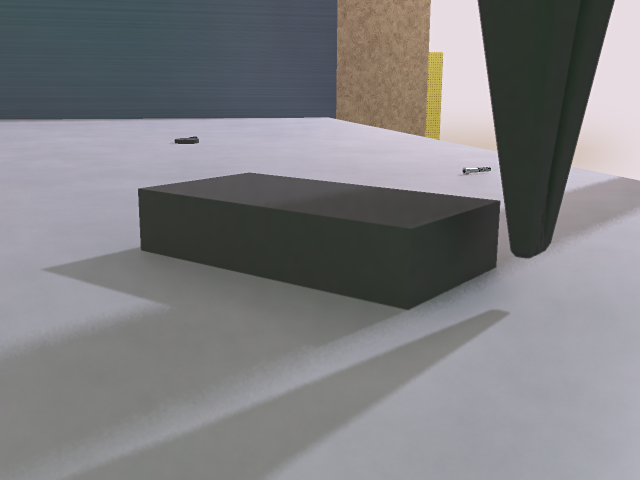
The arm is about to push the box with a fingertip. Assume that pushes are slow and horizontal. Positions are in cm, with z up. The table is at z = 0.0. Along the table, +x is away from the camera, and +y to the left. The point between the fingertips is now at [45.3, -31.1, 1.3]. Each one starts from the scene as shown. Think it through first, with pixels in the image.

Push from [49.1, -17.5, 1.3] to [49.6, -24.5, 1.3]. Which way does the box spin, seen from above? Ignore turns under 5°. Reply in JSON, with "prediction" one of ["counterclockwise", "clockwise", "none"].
Center of mass: [311, 226]
Path: [76, 221] to [293, 220]
The line of the push goes through the center of mass.
The fingertip meets that side 48° from head-on, so it slides along it, and the force ends up left of the center of mass.
That turns it clockwise.
Answer: {"prediction": "clockwise"}

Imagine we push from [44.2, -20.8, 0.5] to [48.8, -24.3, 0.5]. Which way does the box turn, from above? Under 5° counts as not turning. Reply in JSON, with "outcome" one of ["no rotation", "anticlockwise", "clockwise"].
Center of mass: [311, 226]
Path: [144, 291] to [286, 251]
Looking along the push, its line passes 0.1 cm left of the center of mass.
That leaves almost no lever to turn it.
Answer: {"outcome": "no rotation"}

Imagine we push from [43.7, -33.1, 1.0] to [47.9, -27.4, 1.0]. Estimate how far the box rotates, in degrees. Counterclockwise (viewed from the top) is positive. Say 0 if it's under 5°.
Center of mass: [311, 226]
Path: [627, 281] to [386, 242]
The line of the push goes through the center of mass.
That leaves almost no lever to turn it.
Answer: 0

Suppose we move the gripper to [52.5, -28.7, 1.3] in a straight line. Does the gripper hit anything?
Path of the gripper's tip: [530, 253] to [410, 206]
Height above the table: 1.3 cm to 1.3 cm
After 2.2 cm, a finger hits the box at [482, 205].
Answer: Yes.

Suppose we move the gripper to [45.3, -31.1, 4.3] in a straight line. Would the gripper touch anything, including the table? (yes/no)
Path of the gripper's tip: [530, 253] to [538, 142]
Height above the table: 1.3 cm to 4.3 cm
Nothing is in the way.
Answer: no
